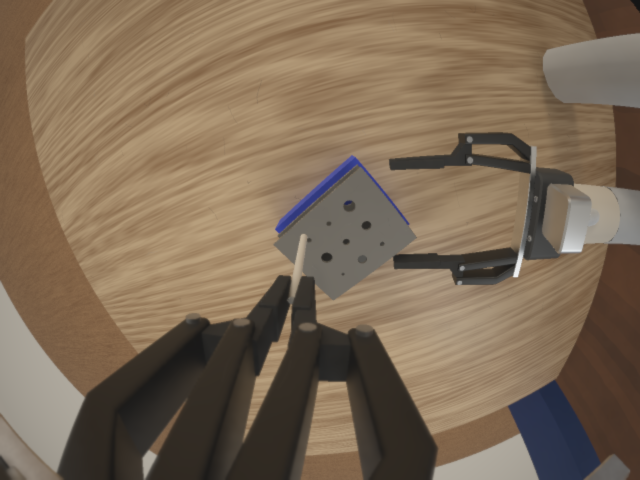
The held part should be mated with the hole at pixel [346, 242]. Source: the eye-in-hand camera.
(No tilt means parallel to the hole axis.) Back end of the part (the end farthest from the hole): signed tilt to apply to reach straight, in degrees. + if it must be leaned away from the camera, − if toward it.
-2°

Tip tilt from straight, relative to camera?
2° toward the camera.

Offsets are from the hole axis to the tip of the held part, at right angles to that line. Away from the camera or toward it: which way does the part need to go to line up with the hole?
away

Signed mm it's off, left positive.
31 mm

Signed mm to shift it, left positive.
-31 mm
